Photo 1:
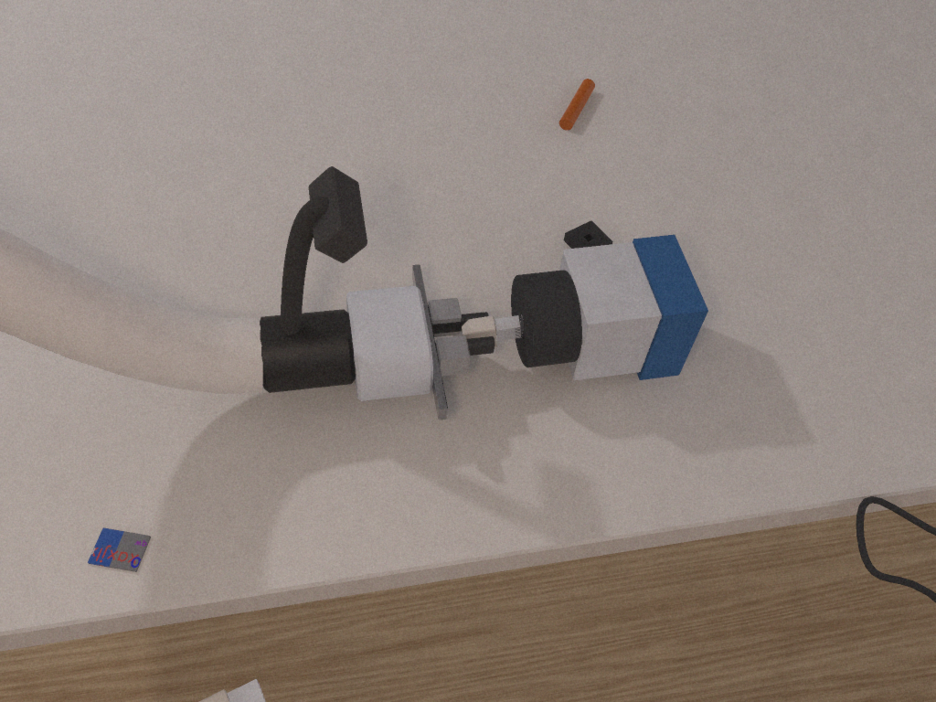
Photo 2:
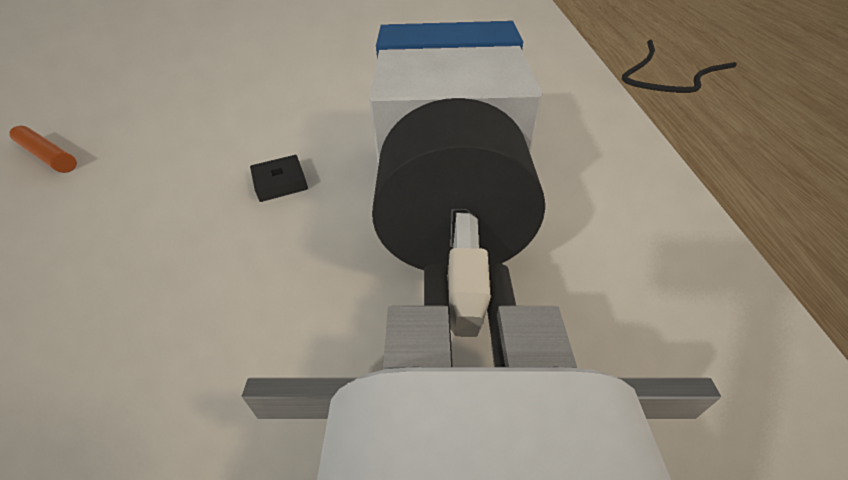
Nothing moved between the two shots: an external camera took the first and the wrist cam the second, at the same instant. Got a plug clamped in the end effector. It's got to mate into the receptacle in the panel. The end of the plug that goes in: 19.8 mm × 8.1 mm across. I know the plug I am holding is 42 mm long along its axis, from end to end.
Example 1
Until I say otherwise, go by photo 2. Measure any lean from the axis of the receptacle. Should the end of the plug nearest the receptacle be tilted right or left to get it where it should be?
left
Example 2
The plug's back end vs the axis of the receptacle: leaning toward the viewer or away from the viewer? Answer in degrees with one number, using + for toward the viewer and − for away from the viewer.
-7
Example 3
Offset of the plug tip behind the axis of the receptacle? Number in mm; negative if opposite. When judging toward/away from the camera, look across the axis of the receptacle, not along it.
-1.0
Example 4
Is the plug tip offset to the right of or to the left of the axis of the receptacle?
Right
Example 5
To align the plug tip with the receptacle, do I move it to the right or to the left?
Left
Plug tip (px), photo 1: (519, 327)
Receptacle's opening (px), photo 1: (521, 327)
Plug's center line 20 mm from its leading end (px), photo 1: (492, 331)
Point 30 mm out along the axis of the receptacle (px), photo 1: (481, 332)
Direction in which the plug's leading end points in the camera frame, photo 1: [0.99, -0.15, 0.01]
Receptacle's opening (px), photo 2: (462, 228)
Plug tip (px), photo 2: (465, 229)
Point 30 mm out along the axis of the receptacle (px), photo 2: (468, 288)
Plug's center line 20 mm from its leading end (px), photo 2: (466, 271)
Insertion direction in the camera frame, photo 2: [0.00, -0.71, 0.70]
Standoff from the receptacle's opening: 1.6 mm
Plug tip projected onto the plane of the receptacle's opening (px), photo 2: (465, 226)
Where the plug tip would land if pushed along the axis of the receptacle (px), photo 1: (521, 327)
